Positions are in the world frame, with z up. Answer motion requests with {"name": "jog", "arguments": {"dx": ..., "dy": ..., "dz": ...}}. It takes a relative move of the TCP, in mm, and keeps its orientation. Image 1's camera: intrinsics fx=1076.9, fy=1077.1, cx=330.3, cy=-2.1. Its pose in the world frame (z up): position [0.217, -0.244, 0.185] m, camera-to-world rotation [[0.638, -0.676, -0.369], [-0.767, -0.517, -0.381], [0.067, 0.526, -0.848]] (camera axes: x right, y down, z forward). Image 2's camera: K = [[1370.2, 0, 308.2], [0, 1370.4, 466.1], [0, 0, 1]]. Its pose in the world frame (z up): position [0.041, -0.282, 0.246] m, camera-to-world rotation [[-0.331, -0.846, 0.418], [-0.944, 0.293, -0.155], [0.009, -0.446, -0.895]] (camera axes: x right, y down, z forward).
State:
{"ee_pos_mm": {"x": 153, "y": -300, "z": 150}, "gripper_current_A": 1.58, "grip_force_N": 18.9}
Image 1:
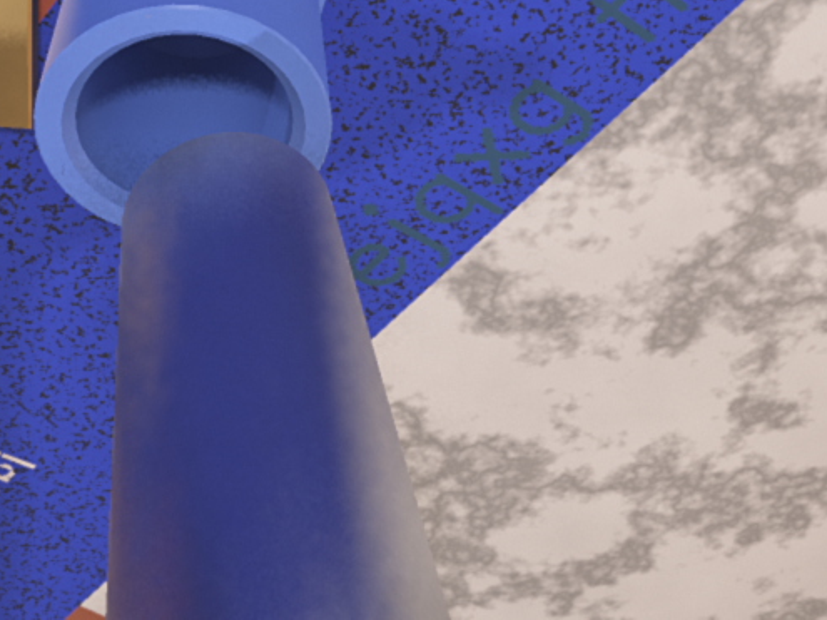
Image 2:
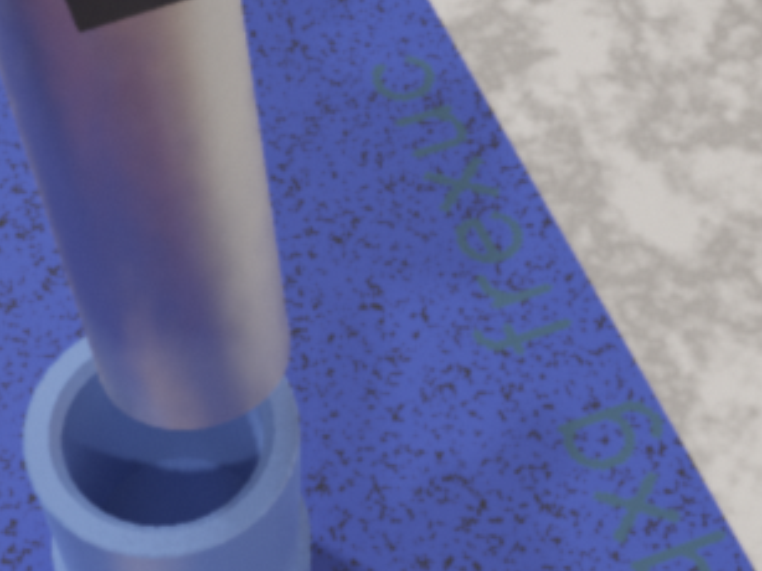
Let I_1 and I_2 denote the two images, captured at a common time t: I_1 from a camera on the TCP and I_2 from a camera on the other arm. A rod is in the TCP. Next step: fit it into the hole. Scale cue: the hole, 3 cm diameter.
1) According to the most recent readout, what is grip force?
18.9 N

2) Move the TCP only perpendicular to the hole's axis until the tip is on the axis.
{"name": "jog", "arguments": {"dx": -2, "dy": 7, "dz": 0}}
